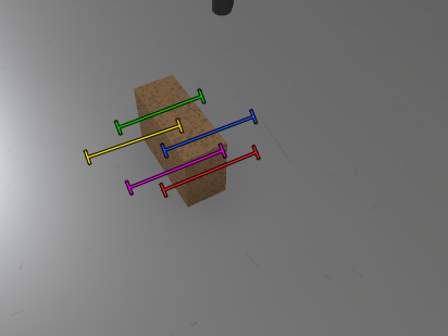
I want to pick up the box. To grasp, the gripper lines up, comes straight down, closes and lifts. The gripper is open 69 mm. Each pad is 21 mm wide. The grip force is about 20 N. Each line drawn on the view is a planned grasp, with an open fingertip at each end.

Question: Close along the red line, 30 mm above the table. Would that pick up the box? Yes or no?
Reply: Yes
